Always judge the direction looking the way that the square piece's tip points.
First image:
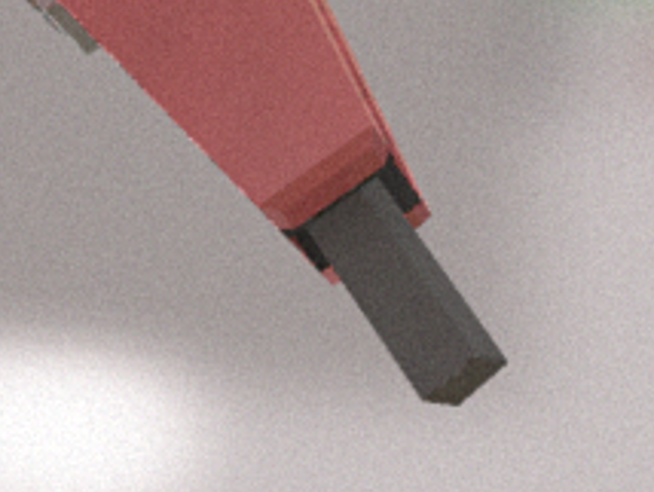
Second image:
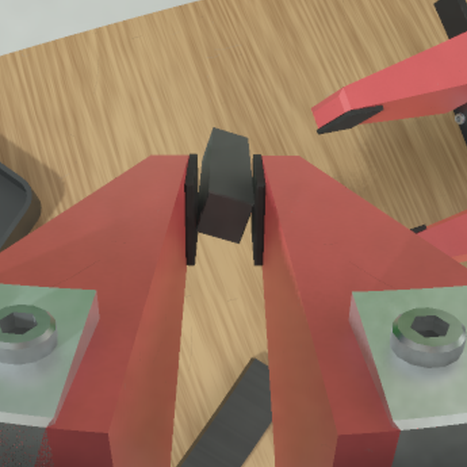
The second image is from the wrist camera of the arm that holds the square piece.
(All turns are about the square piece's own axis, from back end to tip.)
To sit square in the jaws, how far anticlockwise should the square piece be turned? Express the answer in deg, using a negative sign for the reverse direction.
18
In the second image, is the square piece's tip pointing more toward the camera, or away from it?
Away
